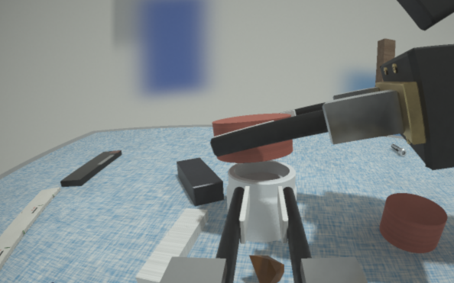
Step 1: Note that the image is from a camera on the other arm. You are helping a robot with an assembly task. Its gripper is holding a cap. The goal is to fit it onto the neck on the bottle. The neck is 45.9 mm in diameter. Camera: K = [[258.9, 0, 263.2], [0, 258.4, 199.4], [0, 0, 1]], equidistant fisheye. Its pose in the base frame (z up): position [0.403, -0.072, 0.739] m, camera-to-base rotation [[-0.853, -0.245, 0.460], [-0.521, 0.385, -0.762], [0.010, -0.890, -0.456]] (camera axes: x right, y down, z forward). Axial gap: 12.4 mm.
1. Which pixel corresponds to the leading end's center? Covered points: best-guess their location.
(254, 152)

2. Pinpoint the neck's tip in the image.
(261, 169)

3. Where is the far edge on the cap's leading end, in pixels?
(255, 145)

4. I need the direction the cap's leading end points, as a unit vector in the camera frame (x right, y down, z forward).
[0.08, 0.92, 0.39]

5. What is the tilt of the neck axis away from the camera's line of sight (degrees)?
69.6 degrees

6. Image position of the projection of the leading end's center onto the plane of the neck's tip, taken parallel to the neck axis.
(254, 170)

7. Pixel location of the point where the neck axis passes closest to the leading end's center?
(261, 152)

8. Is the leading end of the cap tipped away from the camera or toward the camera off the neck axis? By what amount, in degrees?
Toward, 3.9 degrees

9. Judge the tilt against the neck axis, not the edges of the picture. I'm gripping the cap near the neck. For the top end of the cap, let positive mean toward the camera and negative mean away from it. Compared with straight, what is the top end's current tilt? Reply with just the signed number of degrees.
-3.9

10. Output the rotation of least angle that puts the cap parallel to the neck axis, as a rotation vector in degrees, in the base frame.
[-1, -7, 0]

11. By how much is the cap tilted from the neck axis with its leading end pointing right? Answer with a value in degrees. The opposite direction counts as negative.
5.2

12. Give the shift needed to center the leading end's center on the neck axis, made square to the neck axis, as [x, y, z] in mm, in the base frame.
[-3.2, -3.8, 0.0]

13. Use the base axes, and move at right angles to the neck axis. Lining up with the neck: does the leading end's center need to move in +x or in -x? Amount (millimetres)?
-x, 3.2 mm

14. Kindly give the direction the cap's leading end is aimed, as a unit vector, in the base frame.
[-0.11, 0.01, -0.99]

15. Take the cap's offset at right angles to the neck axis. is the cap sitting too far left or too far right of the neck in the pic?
too far left

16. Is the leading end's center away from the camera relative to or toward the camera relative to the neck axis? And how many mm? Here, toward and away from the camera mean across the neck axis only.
Toward, 1.5 mm

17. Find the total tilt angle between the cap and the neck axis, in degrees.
6.5 degrees
